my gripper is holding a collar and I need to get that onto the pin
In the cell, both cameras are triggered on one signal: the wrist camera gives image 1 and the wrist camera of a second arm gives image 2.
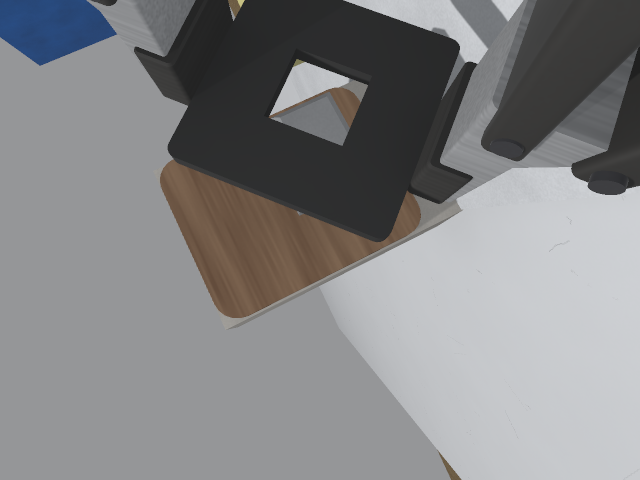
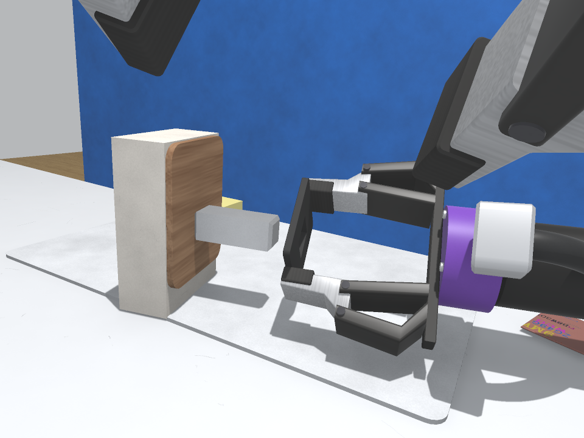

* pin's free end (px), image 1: (315, 128)
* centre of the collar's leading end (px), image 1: (318, 104)
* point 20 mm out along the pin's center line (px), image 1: (319, 90)
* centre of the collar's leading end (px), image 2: (296, 236)
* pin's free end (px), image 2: (275, 233)
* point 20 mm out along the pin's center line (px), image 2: (306, 238)
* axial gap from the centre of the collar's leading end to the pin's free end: 13.8 mm
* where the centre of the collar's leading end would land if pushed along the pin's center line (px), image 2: (275, 233)
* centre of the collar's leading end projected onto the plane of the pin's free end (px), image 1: (315, 129)
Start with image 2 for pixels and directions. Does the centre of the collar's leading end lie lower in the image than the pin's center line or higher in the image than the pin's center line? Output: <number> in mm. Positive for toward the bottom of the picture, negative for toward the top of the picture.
0.0
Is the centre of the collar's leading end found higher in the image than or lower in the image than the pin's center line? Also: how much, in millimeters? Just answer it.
0.0 mm
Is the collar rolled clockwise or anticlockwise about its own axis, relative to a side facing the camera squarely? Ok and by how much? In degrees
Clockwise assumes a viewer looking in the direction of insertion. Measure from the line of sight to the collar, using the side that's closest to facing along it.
clockwise, 30 degrees
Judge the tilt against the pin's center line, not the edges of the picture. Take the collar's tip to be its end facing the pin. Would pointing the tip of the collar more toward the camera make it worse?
Yes
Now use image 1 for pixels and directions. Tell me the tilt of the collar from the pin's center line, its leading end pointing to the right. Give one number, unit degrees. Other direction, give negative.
1
